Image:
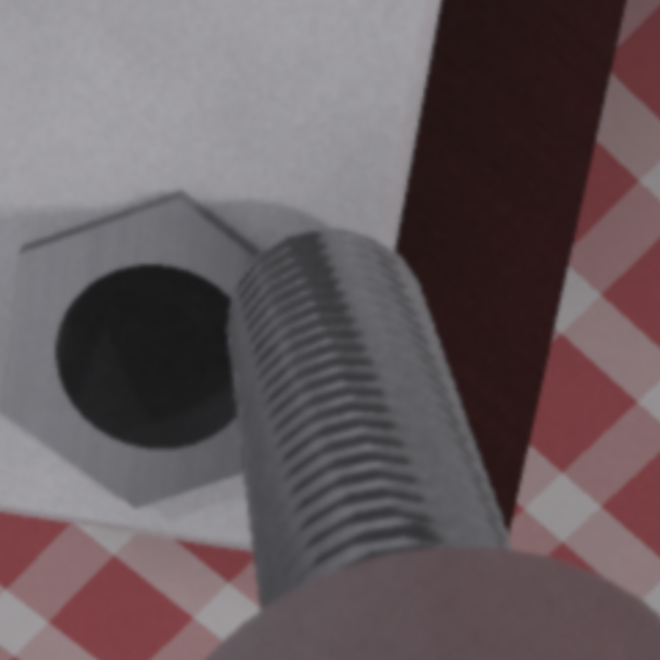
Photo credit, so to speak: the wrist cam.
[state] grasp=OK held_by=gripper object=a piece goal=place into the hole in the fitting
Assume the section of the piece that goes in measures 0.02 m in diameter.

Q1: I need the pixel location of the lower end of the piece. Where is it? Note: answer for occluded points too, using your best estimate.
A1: (325, 317)
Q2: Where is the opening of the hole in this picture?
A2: (156, 358)
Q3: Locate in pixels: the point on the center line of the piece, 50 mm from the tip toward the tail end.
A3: (379, 546)
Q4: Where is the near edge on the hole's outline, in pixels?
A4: (175, 266)
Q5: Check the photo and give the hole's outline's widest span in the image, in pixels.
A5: 203 px
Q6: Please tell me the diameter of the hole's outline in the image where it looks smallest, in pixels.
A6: 183 px
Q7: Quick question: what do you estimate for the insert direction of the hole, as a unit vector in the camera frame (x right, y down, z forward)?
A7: [-0.01, -0.39, 0.92]
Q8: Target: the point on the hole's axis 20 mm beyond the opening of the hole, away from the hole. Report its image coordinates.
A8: (131, 438)
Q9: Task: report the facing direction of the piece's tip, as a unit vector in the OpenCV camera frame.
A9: [-0.14, -0.40, 0.91]
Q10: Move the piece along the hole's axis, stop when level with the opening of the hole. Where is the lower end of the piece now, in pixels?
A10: (327, 296)
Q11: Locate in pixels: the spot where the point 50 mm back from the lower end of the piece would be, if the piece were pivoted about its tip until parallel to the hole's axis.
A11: (296, 546)
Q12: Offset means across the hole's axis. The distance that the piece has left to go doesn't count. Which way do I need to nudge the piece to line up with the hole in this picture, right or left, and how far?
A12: Left, 15.8 mm
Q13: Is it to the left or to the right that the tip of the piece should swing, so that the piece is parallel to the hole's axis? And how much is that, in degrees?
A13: Right, 7°
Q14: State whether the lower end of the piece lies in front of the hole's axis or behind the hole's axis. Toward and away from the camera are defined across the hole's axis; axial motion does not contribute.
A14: In front
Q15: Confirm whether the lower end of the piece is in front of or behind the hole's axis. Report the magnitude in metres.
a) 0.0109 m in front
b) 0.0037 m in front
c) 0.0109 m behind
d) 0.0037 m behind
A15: a
